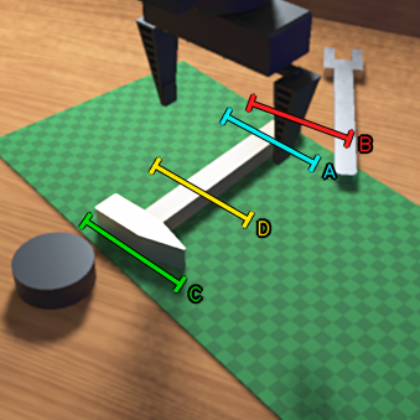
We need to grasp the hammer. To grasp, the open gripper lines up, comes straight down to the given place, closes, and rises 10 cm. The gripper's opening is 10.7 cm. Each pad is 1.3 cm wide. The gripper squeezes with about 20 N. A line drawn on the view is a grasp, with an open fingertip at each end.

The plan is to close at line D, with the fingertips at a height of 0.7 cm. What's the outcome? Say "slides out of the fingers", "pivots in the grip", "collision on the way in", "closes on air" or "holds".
holds
